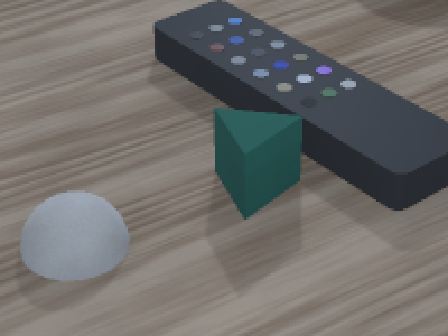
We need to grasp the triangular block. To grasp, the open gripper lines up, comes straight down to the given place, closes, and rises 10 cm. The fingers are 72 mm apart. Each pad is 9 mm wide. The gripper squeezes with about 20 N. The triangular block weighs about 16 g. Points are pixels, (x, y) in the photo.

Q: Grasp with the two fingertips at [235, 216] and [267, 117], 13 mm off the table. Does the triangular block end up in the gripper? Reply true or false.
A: true
